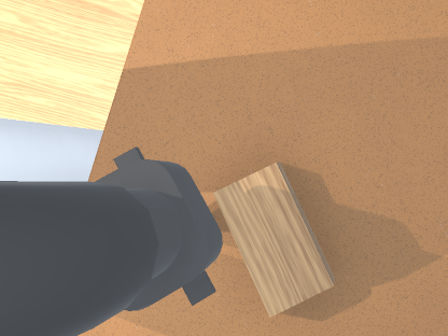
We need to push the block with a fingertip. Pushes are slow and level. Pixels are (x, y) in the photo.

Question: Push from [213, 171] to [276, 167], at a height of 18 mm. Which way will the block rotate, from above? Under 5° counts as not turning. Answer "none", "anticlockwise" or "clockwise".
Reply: clockwise
